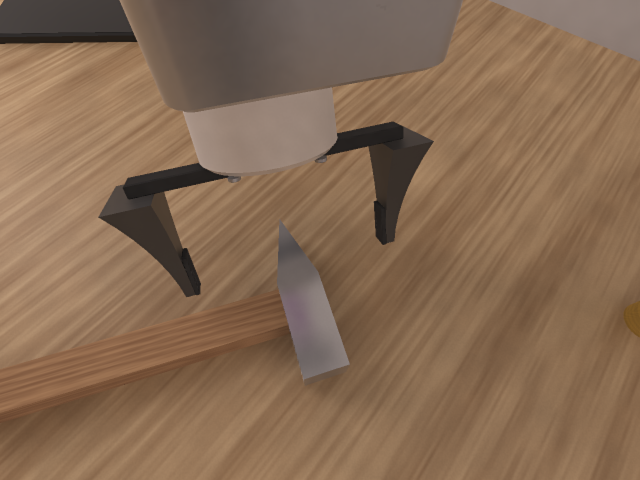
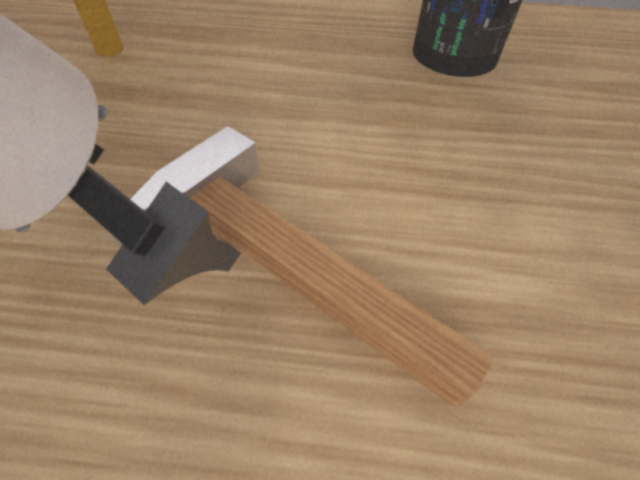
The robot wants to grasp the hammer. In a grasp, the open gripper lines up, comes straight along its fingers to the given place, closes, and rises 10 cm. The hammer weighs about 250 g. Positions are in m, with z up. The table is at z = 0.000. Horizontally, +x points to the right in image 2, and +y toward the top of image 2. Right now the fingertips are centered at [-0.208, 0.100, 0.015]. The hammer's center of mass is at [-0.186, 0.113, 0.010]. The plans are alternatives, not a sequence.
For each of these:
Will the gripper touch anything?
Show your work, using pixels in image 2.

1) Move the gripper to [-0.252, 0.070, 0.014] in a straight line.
Path of the gripper's tip: [156, 201] to [38, 254]
Height above the table: 0.015 m to 0.014 m
Nothing is in the way.
Answer: No.

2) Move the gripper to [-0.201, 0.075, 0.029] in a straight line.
Path of the gripper's tip: [156, 201] to [148, 225]
Height above the table: 0.015 m to 0.029 m
Nothing is in the way.
Answer: No.

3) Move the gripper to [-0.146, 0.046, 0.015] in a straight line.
Path of the gripper's tip: [156, 201] to [278, 305]
Height above the table: 0.015 m to 0.015 m
After 0.041 m, a finger hits the hammer at [149, 188].
Answer: Yes.
